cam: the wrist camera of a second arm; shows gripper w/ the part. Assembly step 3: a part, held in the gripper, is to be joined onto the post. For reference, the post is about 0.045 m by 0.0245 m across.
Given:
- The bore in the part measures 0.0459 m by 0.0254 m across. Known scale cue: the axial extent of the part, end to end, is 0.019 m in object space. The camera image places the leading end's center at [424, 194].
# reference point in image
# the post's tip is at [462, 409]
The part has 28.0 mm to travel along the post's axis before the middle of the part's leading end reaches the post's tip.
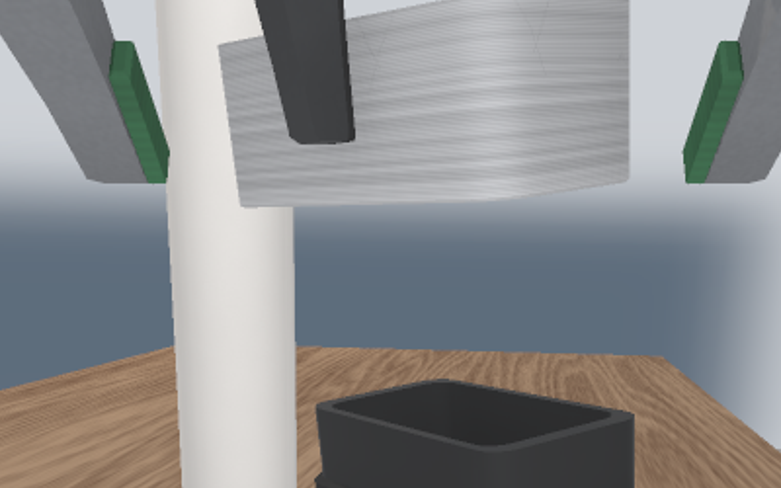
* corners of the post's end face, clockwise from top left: [305, 405], [439, 377], [647, 414], [495, 455]
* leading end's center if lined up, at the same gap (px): [448, 192]
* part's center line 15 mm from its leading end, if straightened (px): [415, 64]
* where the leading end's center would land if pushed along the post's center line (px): [440, 410]

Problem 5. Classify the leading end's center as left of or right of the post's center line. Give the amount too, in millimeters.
left, 3.0 mm

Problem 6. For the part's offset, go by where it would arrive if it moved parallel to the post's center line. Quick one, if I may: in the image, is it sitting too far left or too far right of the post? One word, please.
left

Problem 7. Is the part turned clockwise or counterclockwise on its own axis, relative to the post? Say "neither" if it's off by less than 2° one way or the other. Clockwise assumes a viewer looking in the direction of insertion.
counterclockwise

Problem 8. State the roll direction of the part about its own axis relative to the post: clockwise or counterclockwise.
counterclockwise

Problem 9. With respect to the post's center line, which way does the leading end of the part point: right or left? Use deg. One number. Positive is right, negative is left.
-0.1
